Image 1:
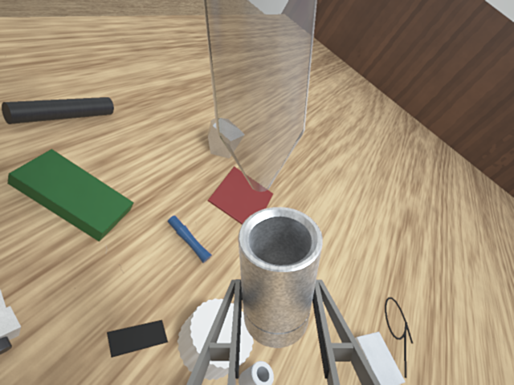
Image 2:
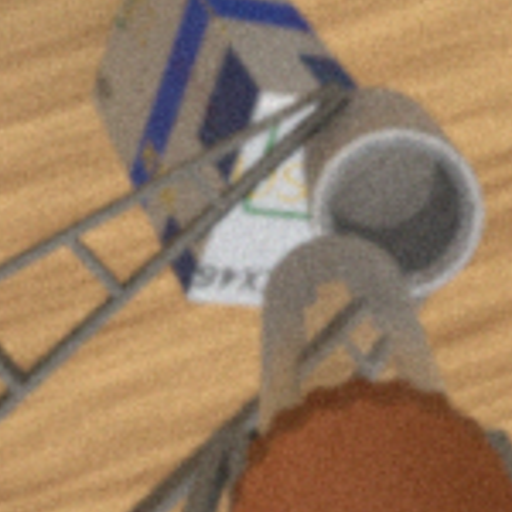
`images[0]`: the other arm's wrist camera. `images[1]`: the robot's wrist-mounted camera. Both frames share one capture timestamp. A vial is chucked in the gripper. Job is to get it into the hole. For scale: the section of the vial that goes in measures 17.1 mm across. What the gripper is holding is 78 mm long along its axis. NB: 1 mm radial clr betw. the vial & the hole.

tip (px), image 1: [260, 185]
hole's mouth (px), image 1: [280, 235]
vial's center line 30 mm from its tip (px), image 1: [260, 48]
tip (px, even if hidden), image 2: [330, 275]
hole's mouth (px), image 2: [396, 213]
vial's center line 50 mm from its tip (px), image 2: [354, 411]
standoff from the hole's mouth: 28.0 mm
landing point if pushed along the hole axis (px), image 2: [321, 226]
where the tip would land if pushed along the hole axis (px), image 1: [261, 261]

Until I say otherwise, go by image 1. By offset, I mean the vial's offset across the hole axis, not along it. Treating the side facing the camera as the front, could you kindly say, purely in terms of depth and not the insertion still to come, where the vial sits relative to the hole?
In front of it

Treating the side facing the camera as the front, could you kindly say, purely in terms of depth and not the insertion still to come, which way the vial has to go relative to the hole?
Toward the back

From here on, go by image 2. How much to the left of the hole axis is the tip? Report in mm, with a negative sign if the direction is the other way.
10.7
